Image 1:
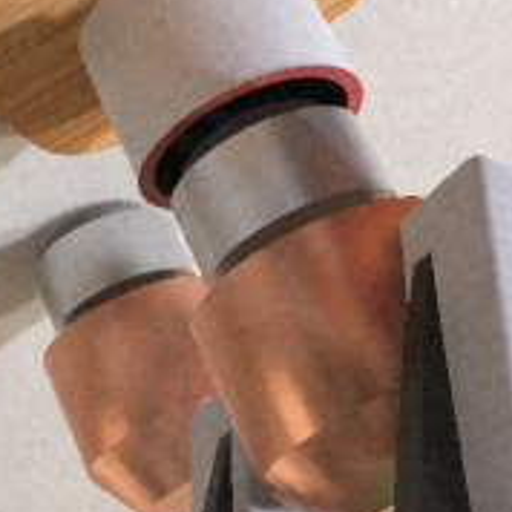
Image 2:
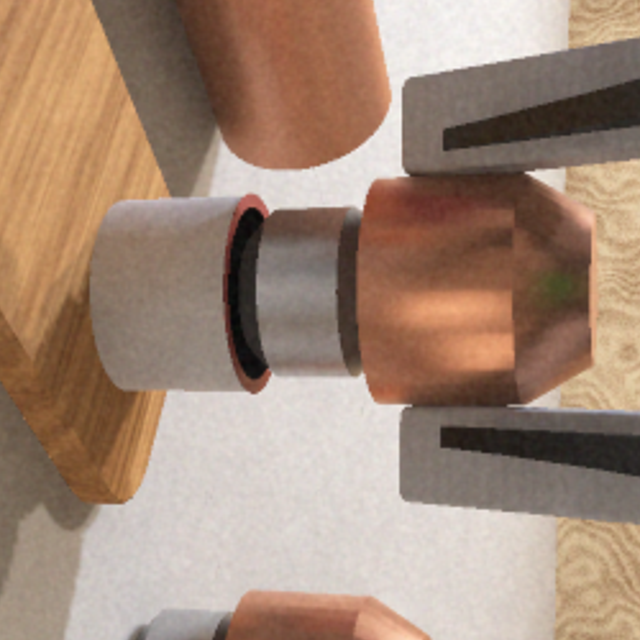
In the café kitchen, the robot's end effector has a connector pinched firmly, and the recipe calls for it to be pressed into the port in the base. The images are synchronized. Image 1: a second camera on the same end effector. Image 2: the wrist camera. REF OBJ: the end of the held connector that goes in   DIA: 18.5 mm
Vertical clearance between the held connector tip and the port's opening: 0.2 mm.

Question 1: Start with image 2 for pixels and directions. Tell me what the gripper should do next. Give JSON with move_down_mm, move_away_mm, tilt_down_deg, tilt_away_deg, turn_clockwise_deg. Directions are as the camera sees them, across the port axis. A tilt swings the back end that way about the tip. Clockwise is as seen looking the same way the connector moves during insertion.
{"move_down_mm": 0.0, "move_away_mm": -0.2, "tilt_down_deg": 0, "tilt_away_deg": 0, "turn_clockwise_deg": 0}
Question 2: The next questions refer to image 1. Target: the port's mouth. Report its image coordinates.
(251, 141)
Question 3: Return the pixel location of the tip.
(253, 143)
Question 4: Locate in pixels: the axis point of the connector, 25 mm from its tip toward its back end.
(373, 385)
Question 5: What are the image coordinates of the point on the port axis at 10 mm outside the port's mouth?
(297, 234)
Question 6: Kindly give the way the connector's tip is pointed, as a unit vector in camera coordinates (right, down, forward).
[-0.39, -0.85, 0.35]
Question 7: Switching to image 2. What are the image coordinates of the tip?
(256, 294)
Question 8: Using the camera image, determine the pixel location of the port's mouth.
(254, 293)
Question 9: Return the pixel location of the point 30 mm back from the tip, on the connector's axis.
(533, 289)
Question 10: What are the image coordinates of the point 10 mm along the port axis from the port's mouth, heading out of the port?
(342, 292)
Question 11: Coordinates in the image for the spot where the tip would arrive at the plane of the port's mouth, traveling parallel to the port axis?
(255, 294)
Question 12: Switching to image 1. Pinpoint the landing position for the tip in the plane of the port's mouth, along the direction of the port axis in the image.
(253, 141)
